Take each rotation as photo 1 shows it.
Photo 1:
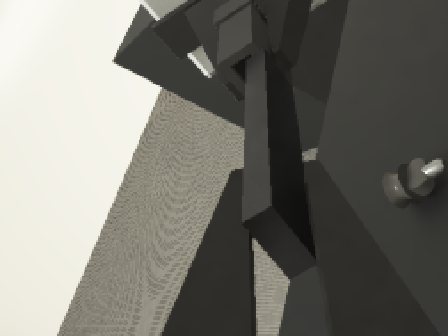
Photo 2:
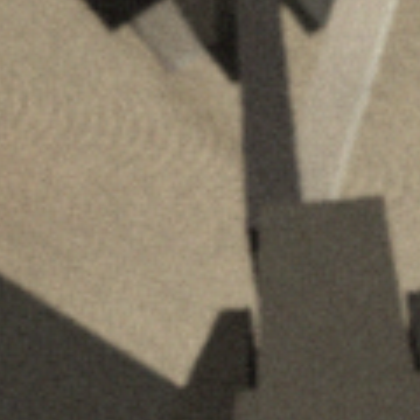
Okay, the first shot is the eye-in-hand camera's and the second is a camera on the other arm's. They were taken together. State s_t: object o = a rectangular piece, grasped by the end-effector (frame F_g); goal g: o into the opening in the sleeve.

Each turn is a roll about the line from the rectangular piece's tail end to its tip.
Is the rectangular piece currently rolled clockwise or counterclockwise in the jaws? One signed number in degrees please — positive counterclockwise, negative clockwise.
28
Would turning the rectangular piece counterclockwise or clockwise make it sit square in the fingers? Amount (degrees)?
Clockwise, 28°
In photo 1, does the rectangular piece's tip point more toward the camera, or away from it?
Away
